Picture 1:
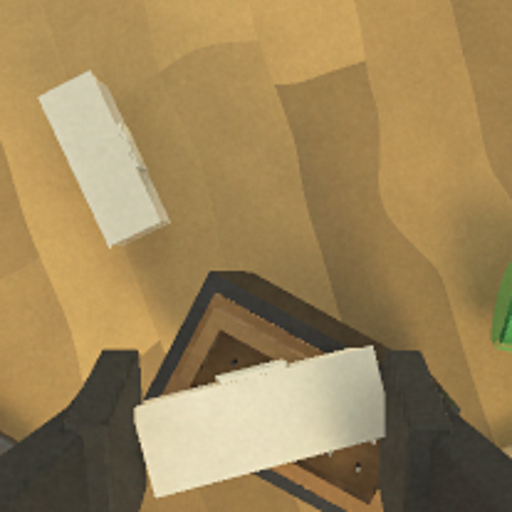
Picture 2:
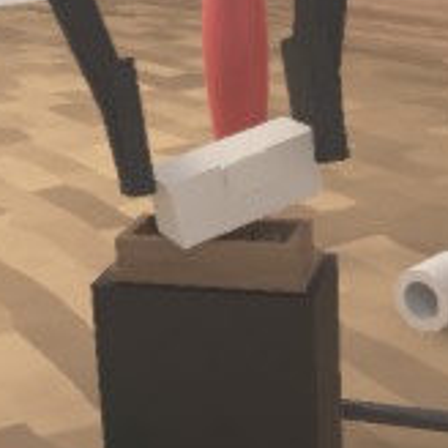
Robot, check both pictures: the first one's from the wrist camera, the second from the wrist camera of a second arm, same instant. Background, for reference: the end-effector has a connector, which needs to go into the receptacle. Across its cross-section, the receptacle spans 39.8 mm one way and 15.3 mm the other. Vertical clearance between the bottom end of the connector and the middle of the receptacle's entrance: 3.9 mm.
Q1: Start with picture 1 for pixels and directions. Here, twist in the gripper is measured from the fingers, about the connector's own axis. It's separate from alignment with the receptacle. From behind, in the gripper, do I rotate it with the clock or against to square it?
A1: with
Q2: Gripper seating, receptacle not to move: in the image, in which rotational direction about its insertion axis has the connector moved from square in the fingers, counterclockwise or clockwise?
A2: Counterclockwise
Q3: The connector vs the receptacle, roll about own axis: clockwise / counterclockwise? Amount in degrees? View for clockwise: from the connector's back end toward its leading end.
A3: 43° counterclockwise
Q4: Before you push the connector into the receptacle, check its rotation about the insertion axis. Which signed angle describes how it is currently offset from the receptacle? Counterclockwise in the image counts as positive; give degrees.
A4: +43°
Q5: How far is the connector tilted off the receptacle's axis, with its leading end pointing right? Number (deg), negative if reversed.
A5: -10
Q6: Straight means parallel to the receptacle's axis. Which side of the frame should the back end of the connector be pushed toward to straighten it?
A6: Left
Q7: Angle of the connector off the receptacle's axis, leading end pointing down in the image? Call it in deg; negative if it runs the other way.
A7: 4
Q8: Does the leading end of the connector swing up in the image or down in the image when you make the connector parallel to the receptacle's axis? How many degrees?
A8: 4° up
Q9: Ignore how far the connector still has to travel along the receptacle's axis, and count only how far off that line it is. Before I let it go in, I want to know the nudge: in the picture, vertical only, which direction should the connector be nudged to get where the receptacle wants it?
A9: Down
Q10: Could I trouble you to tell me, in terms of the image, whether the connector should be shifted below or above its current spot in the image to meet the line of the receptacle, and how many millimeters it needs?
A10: Below, 1 mm
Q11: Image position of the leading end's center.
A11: (256, 413)
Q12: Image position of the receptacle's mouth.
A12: (295, 418)
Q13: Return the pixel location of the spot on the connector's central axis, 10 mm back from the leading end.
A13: (261, 418)
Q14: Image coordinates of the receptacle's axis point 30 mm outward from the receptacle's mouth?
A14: (284, 447)
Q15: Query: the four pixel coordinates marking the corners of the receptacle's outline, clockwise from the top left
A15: (219, 329), (409, 434), (368, 505), (181, 402)
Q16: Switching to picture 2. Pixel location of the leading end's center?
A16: (241, 212)
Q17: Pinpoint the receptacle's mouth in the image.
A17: (214, 228)
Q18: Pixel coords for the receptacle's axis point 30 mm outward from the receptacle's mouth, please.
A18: (208, 110)
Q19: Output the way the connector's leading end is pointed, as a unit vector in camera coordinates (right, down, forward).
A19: [0.21, 0.92, 0.33]
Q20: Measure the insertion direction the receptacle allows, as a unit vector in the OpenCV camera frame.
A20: [0.05, 0.97, 0.24]
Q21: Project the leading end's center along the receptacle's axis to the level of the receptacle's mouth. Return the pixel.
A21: (242, 227)
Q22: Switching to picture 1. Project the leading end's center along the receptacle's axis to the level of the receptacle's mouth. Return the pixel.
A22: (258, 410)
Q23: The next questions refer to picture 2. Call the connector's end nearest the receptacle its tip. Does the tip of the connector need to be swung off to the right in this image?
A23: No.
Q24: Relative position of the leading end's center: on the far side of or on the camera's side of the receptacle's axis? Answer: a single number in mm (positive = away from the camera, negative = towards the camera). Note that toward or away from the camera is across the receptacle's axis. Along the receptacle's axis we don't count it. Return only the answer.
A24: 0
